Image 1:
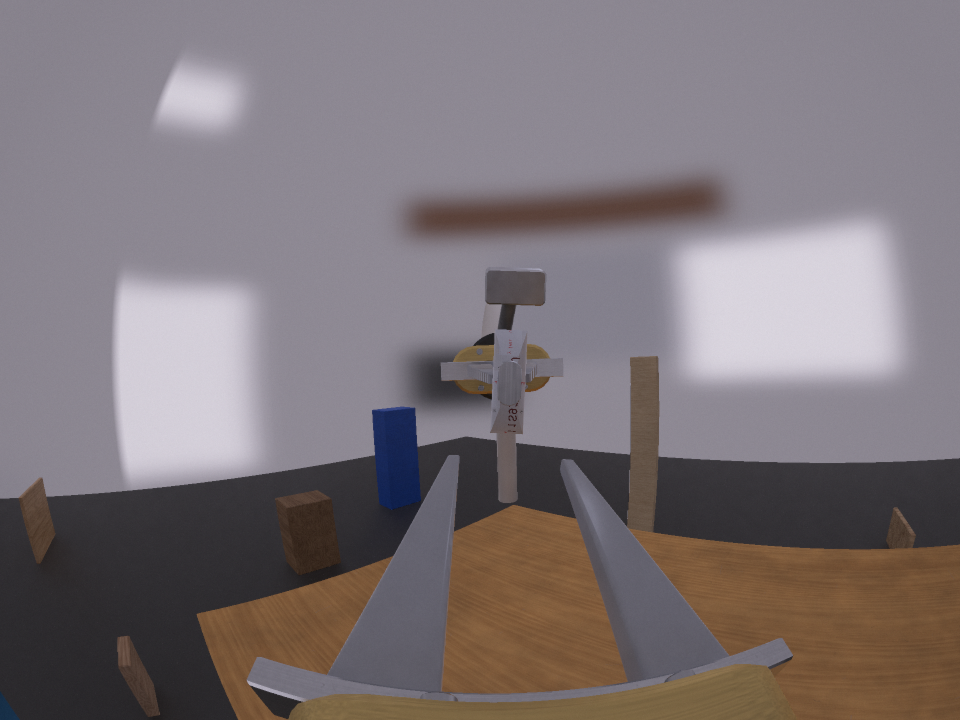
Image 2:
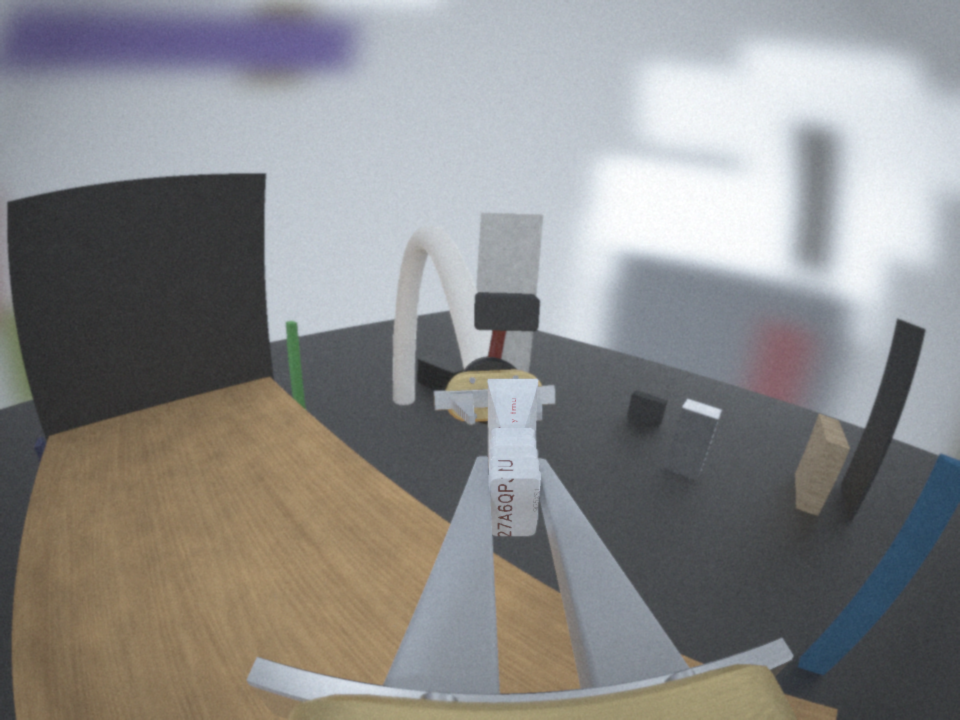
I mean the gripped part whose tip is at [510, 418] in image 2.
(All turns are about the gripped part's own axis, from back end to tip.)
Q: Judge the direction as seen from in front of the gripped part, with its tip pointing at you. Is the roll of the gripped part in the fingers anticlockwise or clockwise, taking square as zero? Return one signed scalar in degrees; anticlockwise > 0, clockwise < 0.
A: -5
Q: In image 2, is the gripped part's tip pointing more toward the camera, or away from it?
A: Away
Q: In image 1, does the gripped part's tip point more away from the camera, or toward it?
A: Toward
